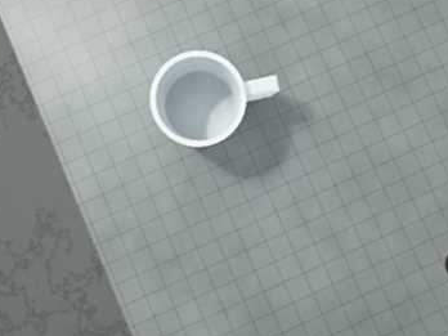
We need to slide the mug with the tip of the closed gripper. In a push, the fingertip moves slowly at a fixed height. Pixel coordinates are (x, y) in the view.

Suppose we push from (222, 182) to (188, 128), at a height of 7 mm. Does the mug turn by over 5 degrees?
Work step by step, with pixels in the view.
In the view, it goes mostly up.
The center of mass is at (206, 101).
The push's line passes left of the center of mass.
Pushing up, left of the center of mass, turns it clockwise.
Answer: Yes.
